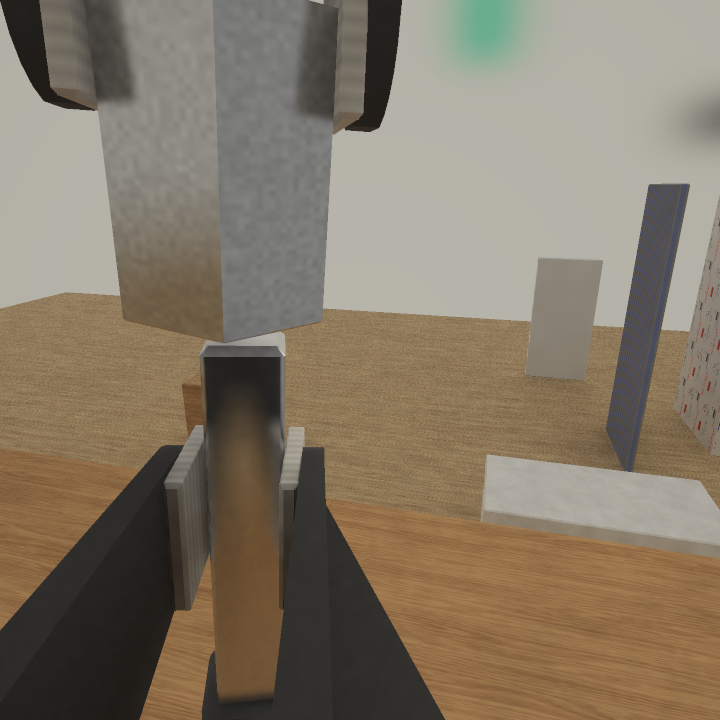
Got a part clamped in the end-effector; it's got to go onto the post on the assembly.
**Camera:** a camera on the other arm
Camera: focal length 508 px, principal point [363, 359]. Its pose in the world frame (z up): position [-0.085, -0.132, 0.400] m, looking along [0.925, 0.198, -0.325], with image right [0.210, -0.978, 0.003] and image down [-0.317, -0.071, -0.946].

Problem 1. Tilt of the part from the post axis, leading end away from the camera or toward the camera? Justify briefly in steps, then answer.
If it were straight, the part would be seen about 77° from end-on
It's seen about 71° from end-on
Its back end leans 77 - 71 = 6° toward the camera, so its leading end points away from the camera
So: Away

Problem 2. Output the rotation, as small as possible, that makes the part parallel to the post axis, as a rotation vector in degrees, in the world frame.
[-3, 5, 0]

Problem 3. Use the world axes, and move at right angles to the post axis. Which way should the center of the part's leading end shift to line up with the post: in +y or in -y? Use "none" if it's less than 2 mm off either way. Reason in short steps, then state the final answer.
Move right ≈ 1.7 mm, along [0.43, -0.90, -0.05]
Move away from the camera ≈ 0.1 mm, along [0.90, 0.43, 0.01]
y: 1.7 × -0.9 + 0.1 × 0.43 = -1.5 mm
So: none

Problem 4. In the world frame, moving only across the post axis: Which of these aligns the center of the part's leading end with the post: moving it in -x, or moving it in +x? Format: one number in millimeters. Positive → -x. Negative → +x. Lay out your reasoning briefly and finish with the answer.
Move right ≈ 1.7 mm, along [0.43, -0.90, -0.05]
Move away from the camera ≈ 0.1 mm, along [0.90, 0.43, 0.01]
x: 1.7 × 0.43 + 0.1 × 0.9 = 0.8 mm
So: -0.8

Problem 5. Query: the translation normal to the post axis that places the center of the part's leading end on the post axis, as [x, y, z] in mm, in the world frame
[0.8, -1.5, -0.1]

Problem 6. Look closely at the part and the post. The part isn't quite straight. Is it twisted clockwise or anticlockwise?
anticlockwise

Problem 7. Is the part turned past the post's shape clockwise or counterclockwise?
counterclockwise

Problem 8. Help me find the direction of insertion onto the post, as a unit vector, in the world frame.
[-0.01, 0.05, -1.00]

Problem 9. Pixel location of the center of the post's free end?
[245, 336]

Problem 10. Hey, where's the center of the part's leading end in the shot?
[229, 304]

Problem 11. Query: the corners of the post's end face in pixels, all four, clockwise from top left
[214, 326], [278, 327], [278, 346], [206, 346]

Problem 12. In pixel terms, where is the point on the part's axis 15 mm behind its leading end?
[225, 166]

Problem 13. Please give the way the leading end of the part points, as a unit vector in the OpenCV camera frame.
[-0.09, 0.90, 0.42]

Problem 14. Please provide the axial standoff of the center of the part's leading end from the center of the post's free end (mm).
3.9 mm

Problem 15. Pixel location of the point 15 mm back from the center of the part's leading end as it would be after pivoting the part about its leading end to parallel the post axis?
[224, 166]

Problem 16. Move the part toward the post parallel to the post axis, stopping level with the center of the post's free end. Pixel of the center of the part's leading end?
[230, 336]

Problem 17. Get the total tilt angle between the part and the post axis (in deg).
6°
